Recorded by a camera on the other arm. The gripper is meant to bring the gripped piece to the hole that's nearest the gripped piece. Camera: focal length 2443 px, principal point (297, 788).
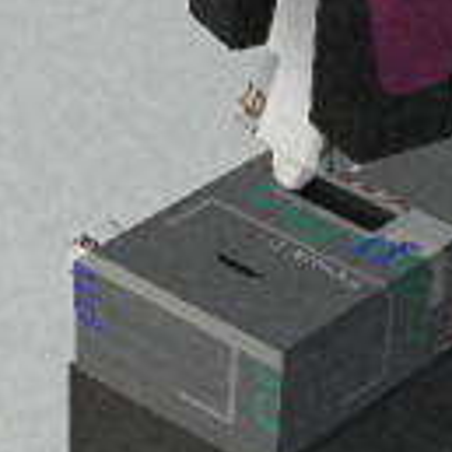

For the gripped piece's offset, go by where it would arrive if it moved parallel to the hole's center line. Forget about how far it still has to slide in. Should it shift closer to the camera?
No

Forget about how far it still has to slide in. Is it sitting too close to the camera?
Yes

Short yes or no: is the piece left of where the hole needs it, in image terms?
No

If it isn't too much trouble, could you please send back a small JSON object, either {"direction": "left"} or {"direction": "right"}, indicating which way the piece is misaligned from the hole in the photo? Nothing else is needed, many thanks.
{"direction": "right"}

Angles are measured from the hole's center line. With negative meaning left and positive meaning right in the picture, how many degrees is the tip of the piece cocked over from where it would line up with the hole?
-10°

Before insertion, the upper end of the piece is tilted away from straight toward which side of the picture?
Right
